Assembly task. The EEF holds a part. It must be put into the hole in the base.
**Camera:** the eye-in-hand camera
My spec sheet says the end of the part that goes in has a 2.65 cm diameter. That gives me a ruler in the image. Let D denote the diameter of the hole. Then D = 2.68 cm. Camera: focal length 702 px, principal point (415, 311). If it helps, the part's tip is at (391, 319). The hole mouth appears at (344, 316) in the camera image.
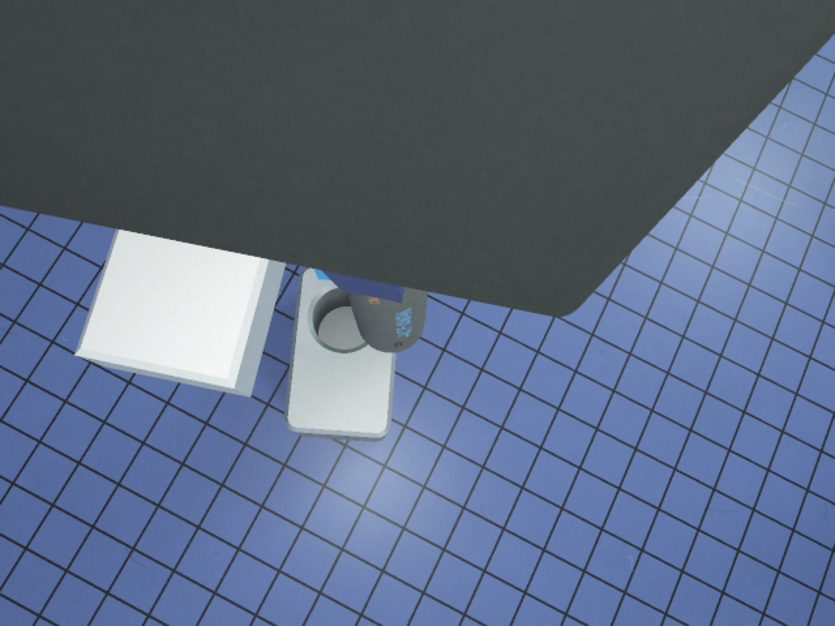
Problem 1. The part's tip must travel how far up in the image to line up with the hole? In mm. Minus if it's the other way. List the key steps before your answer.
Tip at (391, 319), hole at (344, 316)
Gap along the axis ≈ 18.1 mm
Pushed straight in, it lands at (389, 329)
Its miss has a component of 11.5 px down in the image
Scale that way ≈ 2.35 px/mm
Offset = 11.5 / 2.35 = 4.9 mm
So: +4.9
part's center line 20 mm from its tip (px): (389, 307)
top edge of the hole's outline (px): (345, 285)
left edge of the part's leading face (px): (357, 319)
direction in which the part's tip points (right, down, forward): [-0.01, 0.24, 0.97]
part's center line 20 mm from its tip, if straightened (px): (392, 307)
